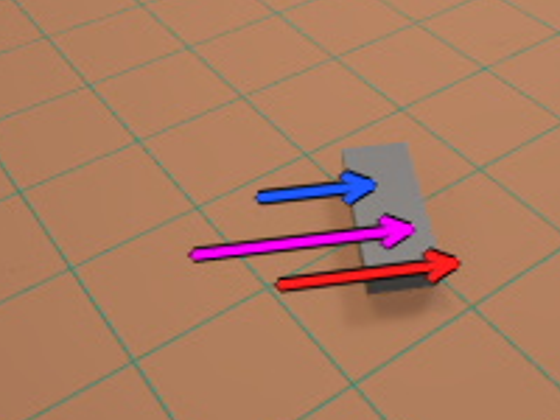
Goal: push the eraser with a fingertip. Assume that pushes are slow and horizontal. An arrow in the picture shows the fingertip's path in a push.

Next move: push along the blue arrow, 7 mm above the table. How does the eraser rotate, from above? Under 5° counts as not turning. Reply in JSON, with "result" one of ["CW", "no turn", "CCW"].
{"result": "CW"}

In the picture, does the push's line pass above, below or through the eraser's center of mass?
Above it

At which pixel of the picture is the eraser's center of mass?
(387, 213)

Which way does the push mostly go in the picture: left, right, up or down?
right

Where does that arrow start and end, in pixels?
From (260, 197) to (368, 185)
